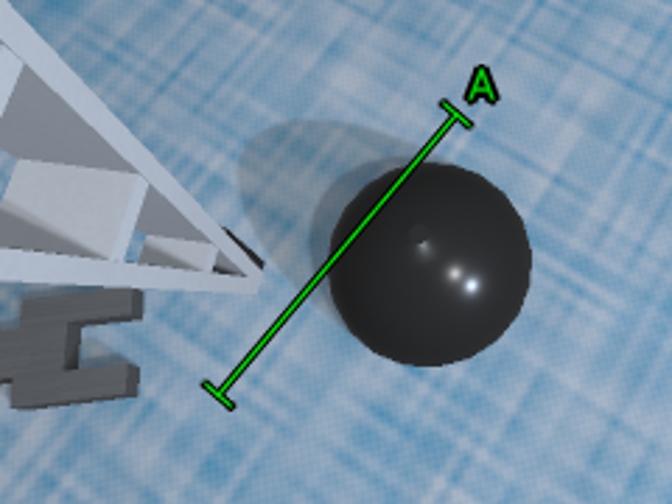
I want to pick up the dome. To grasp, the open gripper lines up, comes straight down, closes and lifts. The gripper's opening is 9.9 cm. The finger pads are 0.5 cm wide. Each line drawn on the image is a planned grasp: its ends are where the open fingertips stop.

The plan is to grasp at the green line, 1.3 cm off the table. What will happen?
A finger catches its edge, and pushes it aside.
